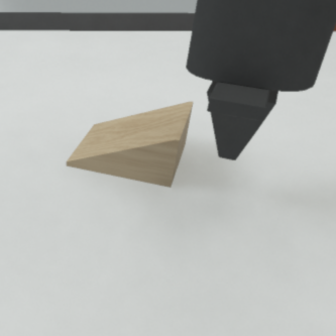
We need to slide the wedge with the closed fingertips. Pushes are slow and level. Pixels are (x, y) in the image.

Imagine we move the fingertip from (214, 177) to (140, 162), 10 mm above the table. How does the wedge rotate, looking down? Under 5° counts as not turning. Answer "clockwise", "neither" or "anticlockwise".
clockwise
